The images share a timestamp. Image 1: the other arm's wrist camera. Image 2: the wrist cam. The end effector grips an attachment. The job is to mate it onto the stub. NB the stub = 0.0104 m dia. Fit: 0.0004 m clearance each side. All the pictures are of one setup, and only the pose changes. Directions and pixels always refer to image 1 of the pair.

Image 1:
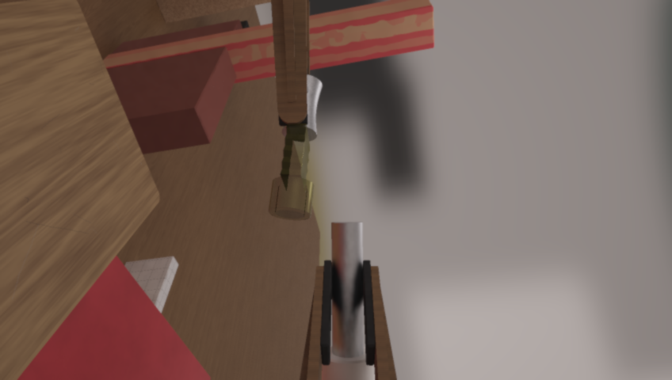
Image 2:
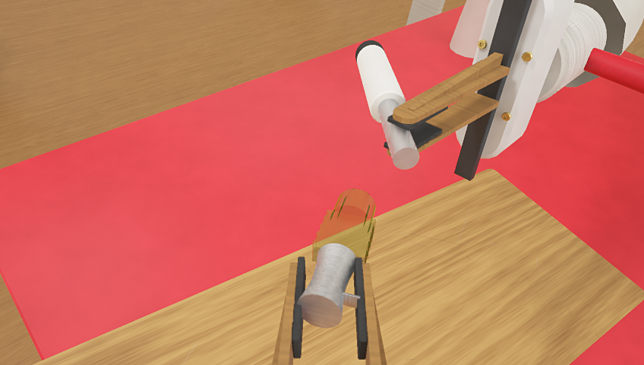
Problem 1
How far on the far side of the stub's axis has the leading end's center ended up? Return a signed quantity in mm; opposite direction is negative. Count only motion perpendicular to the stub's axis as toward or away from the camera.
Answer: 19.5
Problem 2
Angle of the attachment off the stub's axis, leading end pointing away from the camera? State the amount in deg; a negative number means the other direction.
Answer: -17
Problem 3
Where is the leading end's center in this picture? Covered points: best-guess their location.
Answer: (289, 214)
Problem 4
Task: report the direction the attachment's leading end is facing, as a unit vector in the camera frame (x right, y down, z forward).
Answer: [-0.08, 0.94, -0.34]

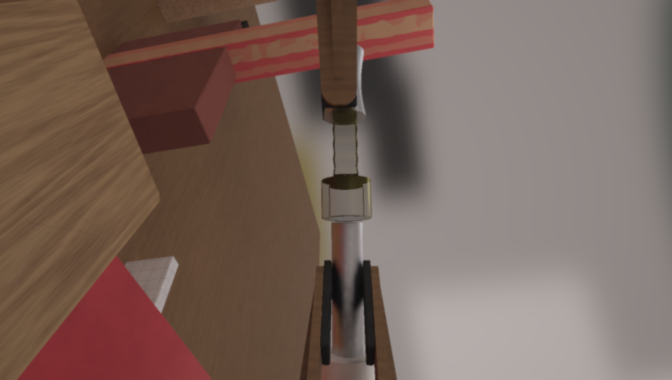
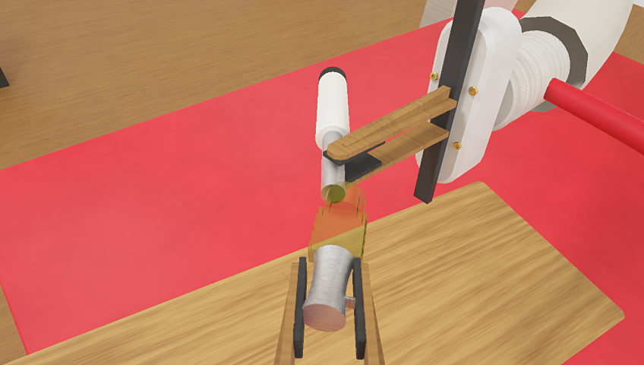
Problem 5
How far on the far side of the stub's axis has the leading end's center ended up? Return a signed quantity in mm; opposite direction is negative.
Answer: -5.5
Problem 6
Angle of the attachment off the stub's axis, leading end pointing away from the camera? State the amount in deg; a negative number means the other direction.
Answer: -9
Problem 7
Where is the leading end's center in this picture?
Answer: (346, 218)
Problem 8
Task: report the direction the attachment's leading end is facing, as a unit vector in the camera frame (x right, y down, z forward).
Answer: [0.01, 0.98, -0.19]

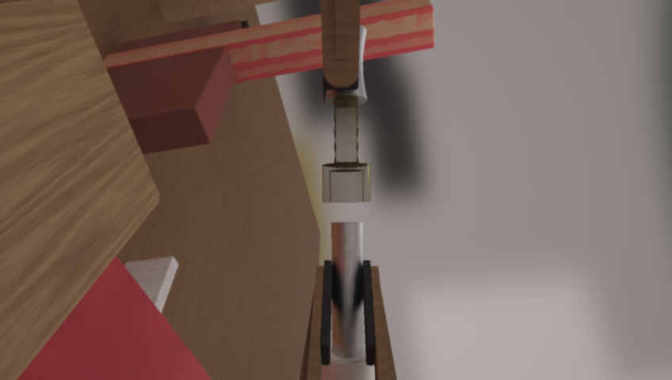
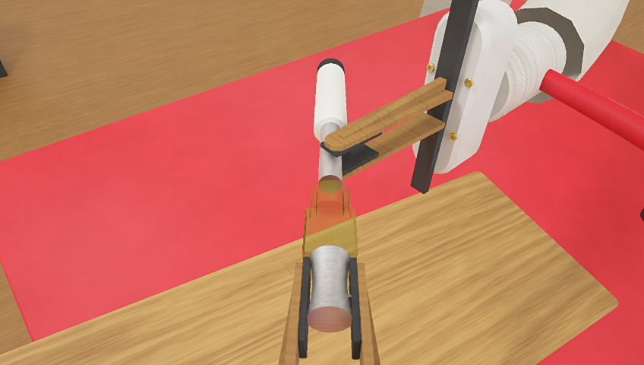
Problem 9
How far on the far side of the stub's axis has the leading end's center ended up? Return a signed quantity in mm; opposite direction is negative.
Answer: 0.0
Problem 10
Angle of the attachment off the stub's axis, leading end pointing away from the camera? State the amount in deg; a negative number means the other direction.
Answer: 0
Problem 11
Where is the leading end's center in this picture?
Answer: (346, 202)
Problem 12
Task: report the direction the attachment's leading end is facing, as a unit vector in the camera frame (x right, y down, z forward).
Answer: [0.01, 1.00, -0.04]

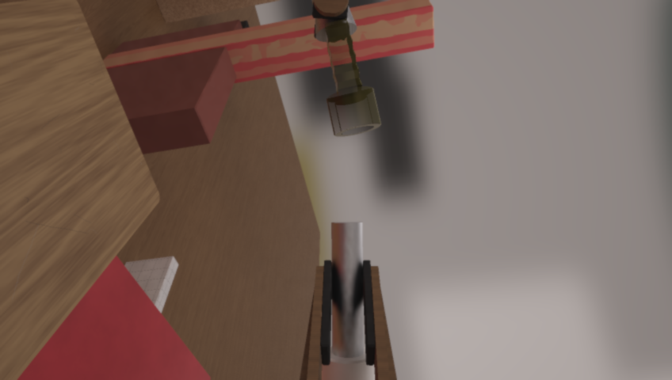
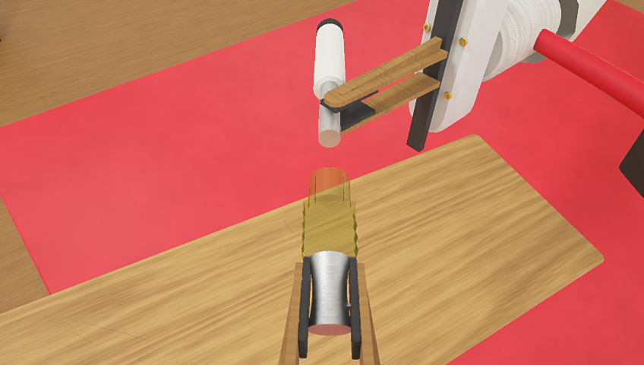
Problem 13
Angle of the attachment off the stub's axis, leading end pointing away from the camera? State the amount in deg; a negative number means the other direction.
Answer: 1
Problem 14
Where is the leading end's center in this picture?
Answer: (357, 130)
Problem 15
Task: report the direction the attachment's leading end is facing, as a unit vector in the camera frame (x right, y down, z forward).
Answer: [0.21, 0.98, -0.04]
